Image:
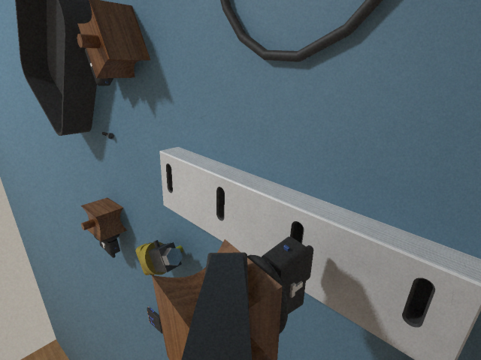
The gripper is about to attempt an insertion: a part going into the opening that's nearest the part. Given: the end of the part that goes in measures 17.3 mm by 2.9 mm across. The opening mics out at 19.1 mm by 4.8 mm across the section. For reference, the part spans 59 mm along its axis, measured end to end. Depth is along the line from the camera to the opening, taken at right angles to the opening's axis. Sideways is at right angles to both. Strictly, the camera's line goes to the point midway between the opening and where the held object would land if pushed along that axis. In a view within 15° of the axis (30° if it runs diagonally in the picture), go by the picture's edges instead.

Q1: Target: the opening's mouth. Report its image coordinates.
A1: [295, 241]
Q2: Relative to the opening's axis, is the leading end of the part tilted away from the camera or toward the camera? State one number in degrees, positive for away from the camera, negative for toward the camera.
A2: -8
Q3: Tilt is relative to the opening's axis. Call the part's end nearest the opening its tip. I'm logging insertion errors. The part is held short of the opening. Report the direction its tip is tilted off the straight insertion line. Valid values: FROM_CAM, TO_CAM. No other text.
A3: TO_CAM
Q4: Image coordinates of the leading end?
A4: [309, 261]
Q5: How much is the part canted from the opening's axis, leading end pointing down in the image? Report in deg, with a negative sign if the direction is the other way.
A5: 5
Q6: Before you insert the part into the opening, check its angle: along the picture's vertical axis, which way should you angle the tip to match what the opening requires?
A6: Up
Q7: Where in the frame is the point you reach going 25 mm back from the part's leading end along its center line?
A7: [264, 292]
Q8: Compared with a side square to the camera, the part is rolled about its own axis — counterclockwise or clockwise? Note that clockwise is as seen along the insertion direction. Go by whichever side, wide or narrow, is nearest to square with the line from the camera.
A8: counterclockwise
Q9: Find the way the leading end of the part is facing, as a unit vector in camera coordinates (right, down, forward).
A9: [0.78, -0.27, 0.57]
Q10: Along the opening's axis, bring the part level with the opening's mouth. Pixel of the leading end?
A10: [316, 255]
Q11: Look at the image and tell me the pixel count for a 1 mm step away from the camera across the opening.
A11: 1.6
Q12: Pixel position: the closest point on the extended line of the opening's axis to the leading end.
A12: [288, 247]
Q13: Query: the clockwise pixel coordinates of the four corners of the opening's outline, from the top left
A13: [293, 221], [302, 225], [297, 261], [289, 256]
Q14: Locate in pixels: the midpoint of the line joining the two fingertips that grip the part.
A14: [229, 305]
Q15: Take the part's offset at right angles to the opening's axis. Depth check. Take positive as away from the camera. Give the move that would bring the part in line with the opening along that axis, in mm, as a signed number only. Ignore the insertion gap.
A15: +4.2
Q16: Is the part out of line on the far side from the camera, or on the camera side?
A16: On the camera side, 4.2 mm.
